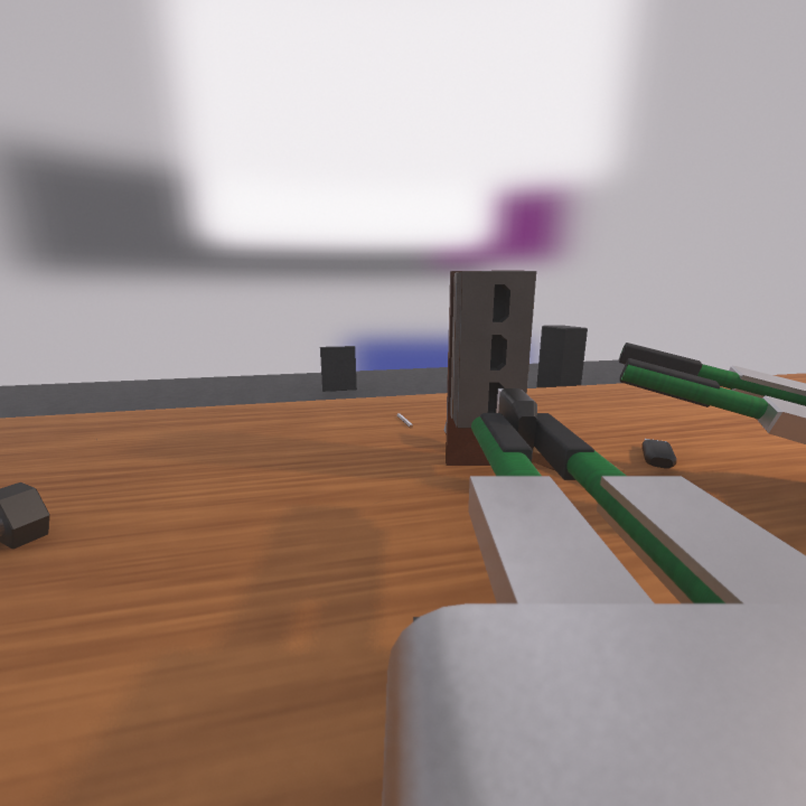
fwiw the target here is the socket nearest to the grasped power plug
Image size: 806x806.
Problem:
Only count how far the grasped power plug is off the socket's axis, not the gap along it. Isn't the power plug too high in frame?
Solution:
Yes
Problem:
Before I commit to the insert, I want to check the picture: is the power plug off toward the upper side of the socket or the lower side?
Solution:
It's off toward the upper side in the picture.
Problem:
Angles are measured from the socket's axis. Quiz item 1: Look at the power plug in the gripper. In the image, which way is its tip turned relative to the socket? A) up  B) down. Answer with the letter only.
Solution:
A
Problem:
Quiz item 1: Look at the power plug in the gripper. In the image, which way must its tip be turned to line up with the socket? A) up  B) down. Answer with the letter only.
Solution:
B
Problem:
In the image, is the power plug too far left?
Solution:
Yes
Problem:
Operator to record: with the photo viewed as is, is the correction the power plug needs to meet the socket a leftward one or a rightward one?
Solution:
Rightward
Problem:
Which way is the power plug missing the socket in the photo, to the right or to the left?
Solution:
It's missing it to the left.
